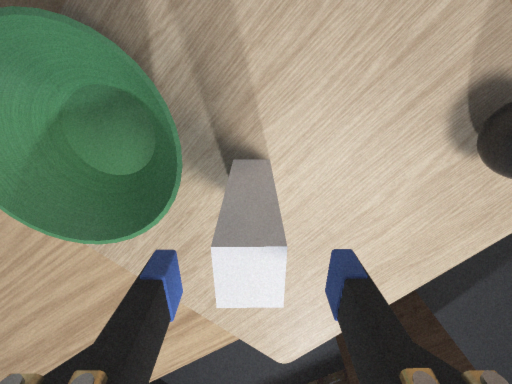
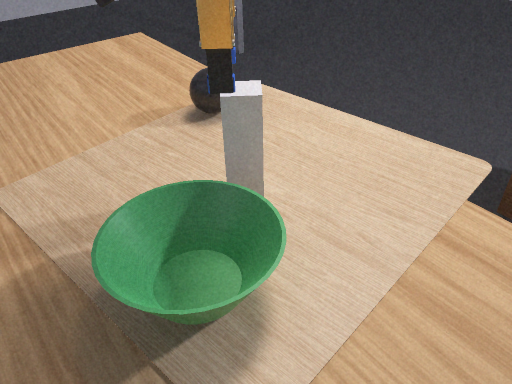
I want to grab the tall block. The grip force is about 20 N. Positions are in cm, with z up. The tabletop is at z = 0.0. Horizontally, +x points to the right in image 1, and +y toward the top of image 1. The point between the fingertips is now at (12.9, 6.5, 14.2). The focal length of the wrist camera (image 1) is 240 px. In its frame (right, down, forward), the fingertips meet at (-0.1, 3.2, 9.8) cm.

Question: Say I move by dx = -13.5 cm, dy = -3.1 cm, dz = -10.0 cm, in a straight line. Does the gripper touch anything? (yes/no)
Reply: yes
